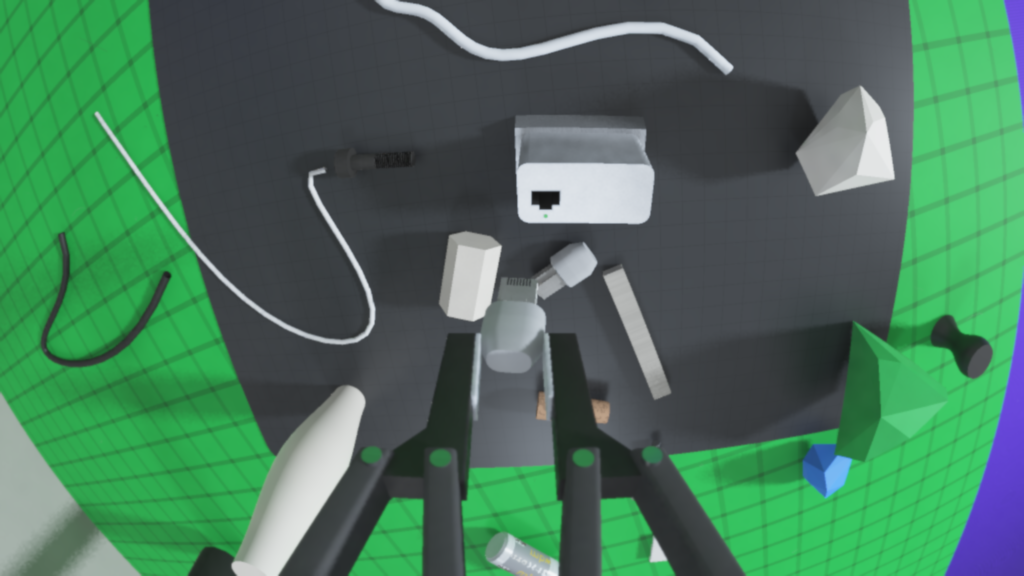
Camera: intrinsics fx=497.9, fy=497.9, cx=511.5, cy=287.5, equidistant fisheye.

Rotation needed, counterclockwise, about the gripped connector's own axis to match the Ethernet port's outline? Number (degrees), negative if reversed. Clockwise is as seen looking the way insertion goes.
+2
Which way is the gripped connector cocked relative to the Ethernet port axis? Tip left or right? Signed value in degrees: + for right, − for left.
+2
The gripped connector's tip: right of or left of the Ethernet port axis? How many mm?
left, 8.2 mm
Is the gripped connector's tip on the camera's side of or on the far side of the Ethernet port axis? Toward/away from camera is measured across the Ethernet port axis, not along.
far side
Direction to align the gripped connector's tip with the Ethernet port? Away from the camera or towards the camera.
towards
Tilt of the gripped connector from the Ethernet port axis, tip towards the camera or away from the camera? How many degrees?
towards, 1 degree
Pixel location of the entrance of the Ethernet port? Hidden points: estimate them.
[545, 197]
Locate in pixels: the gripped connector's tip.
[519, 285]
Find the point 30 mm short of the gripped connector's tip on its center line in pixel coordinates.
[510, 352]
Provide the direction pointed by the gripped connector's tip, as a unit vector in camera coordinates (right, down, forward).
[0.10, -0.62, 0.78]
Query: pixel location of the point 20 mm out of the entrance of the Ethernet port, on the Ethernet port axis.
[545, 221]
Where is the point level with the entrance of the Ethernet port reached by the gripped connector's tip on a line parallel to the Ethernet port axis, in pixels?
[526, 201]
